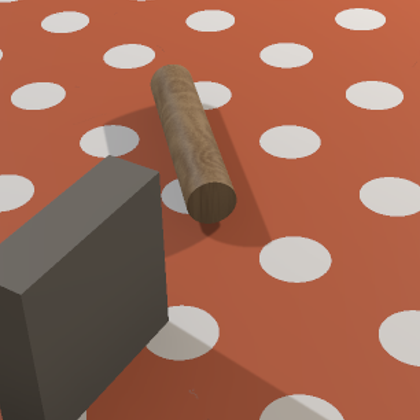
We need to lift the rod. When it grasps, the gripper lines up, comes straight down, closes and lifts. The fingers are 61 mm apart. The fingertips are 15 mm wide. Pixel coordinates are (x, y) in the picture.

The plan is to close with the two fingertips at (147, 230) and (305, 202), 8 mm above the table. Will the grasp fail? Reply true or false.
true
